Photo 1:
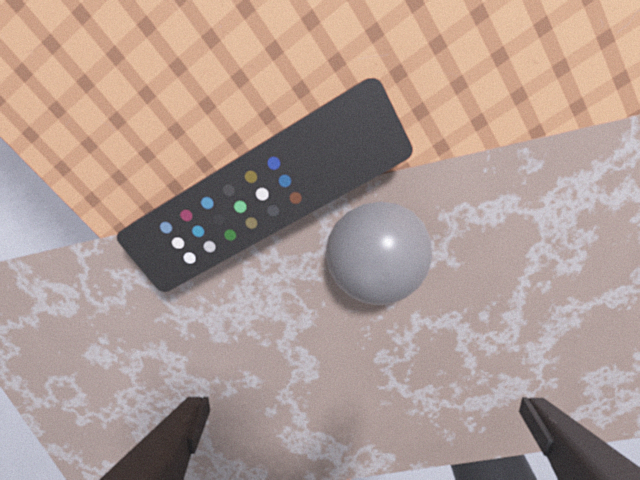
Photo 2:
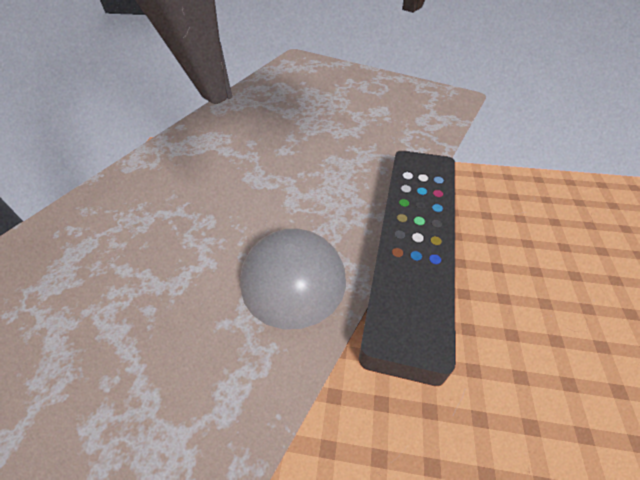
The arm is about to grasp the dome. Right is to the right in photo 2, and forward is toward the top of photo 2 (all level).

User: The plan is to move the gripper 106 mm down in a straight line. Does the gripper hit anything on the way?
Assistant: No
